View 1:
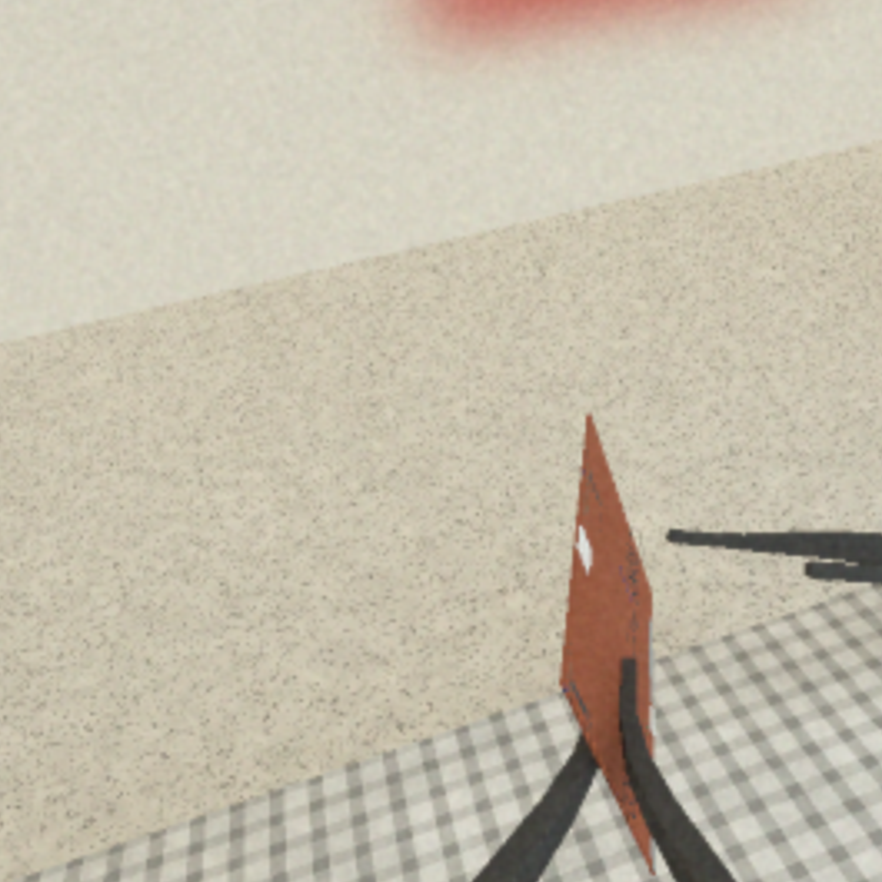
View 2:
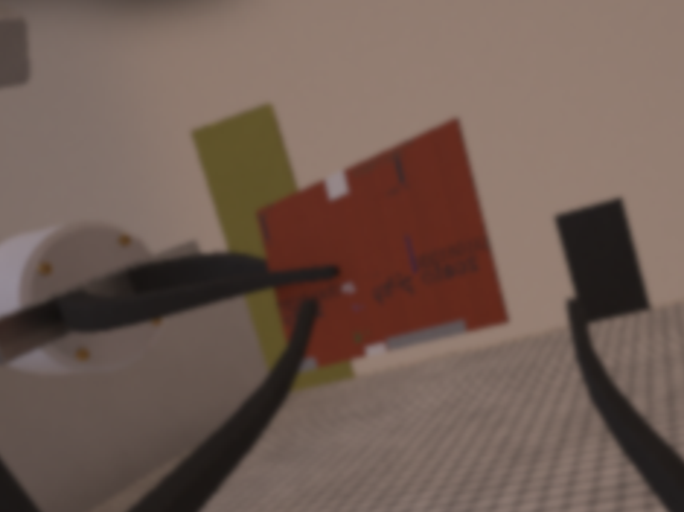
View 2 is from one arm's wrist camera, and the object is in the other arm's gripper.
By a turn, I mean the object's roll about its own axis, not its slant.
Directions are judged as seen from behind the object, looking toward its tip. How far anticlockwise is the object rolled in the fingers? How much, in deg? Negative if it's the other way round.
15

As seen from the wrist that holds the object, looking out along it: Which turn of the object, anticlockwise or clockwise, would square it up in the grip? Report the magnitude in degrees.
Clockwise, 15°
